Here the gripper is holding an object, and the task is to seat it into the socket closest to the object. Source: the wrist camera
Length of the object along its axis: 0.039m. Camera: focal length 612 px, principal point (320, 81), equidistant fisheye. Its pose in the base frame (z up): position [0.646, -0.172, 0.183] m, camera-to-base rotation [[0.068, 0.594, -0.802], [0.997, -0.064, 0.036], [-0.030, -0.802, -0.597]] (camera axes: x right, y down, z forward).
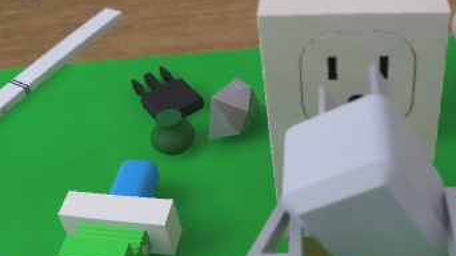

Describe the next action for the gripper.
Swing the object's tail end 3.9° nearer to the camera, pivoting on its tip. Twist it 27.6° clockwise, as seen from its tail end. Shift the object 0.9 mm to the left and 4.7 mm further from the camera. Then push it straight in.
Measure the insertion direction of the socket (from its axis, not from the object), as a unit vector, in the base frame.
[-1.00, 0.08, 0.00]
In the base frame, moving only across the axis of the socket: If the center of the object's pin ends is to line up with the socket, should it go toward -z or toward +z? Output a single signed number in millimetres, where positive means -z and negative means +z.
+4.7
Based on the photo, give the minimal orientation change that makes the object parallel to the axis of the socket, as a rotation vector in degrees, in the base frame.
[0, -4, -1]
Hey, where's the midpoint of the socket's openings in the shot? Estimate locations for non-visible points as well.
(357, 84)
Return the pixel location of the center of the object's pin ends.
(362, 98)
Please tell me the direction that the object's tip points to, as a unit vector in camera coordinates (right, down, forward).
[-0.01, -0.65, 0.76]
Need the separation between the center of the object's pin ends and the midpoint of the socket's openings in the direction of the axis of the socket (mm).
11.7
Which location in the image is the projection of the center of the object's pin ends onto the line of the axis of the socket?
(359, 114)
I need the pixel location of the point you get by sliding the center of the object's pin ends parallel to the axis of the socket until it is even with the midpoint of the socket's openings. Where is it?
(360, 69)
